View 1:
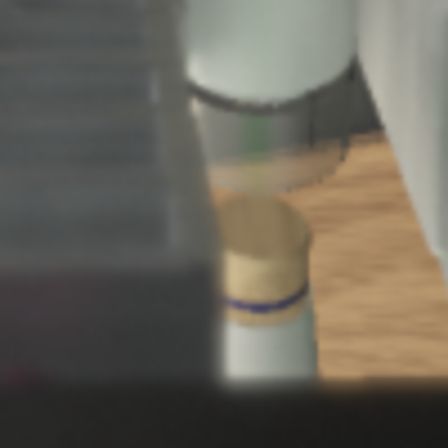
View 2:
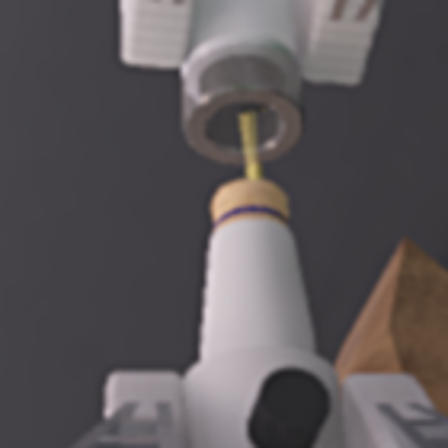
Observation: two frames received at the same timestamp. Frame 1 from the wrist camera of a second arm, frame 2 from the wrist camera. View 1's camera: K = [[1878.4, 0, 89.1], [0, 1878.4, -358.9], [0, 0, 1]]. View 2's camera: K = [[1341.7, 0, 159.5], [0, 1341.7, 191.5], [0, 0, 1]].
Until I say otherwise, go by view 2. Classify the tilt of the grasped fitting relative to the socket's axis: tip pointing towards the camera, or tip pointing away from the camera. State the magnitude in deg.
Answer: 0°
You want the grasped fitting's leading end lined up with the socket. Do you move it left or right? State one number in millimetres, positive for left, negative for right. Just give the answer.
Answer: 0
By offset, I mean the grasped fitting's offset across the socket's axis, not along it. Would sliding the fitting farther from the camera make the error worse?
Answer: Yes
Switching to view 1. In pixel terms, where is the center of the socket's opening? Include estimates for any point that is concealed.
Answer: [255, 139]
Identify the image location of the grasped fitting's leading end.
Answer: [257, 226]
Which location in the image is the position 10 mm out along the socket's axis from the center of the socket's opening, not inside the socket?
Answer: [252, 236]
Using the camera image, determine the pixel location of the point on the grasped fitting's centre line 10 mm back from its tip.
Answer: [254, 317]
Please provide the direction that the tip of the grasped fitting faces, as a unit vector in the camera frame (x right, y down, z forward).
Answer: [0.00, -0.94, -0.34]
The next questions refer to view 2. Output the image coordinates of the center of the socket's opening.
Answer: [244, 127]
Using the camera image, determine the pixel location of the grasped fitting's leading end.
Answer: [249, 201]
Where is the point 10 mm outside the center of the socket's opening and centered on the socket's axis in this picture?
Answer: [247, 185]
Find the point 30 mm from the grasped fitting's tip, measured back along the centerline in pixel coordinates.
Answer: [261, 403]
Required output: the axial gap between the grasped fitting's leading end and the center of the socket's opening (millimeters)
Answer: 11 mm
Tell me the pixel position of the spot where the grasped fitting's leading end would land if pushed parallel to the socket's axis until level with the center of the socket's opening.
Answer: [246, 139]
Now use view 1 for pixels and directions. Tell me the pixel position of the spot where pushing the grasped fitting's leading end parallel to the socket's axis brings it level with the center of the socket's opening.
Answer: [260, 124]
